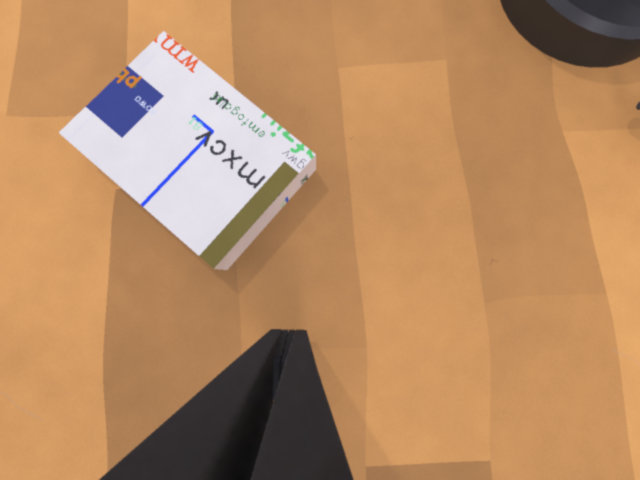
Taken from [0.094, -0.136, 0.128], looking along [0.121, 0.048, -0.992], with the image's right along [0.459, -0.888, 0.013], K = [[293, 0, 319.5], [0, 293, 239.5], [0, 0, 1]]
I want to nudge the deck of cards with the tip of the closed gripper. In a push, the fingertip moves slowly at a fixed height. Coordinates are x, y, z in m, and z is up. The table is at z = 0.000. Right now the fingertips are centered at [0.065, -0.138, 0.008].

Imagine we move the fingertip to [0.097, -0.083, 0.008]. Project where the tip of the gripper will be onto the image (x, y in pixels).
[206, 212]

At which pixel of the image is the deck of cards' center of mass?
[195, 152]

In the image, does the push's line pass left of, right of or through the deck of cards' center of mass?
Left of it

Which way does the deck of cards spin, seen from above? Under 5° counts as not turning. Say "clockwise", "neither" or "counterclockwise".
clockwise

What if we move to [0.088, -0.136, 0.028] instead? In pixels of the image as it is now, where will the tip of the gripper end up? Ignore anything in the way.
[309, 292]

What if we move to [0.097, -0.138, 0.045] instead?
[329, 271]

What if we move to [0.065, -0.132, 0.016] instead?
[270, 342]
